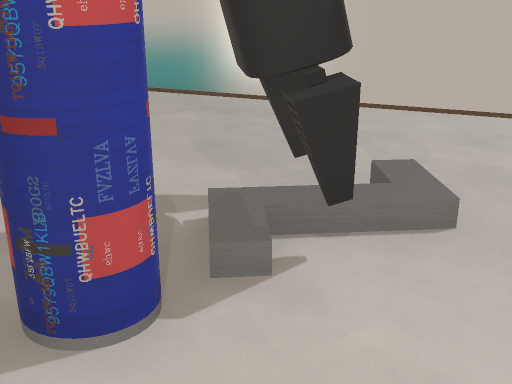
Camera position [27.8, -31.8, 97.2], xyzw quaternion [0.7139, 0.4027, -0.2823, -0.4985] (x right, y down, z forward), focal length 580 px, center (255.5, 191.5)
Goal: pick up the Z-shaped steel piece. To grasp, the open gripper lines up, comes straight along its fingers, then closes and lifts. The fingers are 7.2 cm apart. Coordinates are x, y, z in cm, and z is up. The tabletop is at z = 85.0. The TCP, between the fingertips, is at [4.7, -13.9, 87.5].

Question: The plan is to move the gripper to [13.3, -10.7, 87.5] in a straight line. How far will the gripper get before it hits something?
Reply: All the way
